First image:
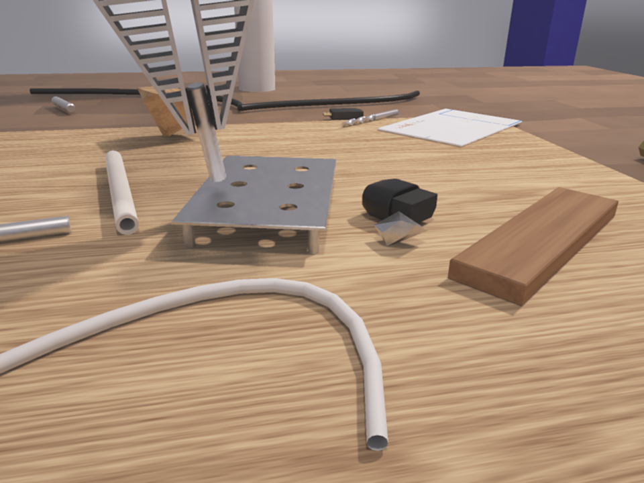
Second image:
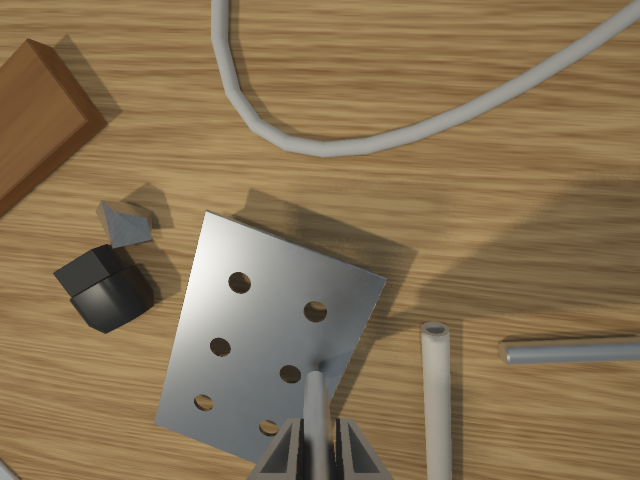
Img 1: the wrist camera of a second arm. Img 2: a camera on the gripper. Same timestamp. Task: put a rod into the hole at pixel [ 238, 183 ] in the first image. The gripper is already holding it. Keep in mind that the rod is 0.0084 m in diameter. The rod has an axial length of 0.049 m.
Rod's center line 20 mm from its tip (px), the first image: (209, 142)
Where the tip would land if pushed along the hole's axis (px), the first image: (219, 186)

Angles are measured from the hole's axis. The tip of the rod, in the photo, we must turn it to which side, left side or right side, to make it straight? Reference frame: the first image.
left

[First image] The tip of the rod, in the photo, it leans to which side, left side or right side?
right
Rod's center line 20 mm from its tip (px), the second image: (317, 420)
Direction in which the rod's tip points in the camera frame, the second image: [-0.05, -0.13, 0.99]

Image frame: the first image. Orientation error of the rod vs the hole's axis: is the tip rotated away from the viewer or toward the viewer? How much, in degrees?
8.6° away
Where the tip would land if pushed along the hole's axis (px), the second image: (316, 372)
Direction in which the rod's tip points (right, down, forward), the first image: [0.11, 0.81, 0.58]
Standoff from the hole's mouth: 4.2 mm
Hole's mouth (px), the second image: (290, 374)

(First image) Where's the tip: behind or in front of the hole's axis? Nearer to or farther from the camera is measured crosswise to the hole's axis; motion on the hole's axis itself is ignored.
In front

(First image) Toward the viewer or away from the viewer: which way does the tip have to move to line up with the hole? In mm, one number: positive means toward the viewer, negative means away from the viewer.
-2.8
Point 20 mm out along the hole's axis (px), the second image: (277, 417)
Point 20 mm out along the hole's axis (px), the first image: (236, 146)
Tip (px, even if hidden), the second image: (315, 380)

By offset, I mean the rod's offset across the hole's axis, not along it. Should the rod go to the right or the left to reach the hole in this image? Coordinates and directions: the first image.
The right

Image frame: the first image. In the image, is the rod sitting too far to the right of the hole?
No
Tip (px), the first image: (218, 178)
